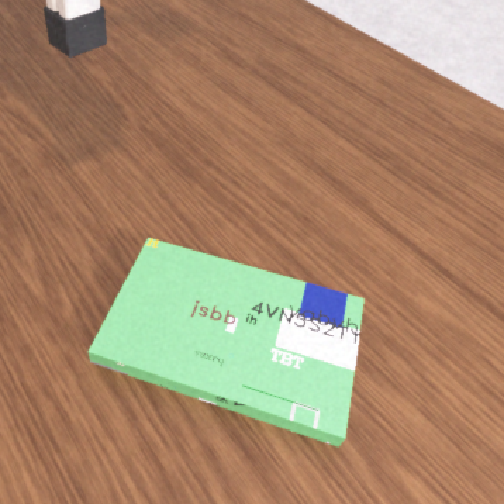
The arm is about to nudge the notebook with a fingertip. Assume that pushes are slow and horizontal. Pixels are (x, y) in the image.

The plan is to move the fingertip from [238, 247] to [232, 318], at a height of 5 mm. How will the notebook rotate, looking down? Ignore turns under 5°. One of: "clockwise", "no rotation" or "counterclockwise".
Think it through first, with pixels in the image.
In the image, it goes mostly down.
The center of mass is at [231, 329].
The push's line passes through the center of mass.
Pushing down, through the center of mass, slides it with almost no turn.
Answer: no rotation
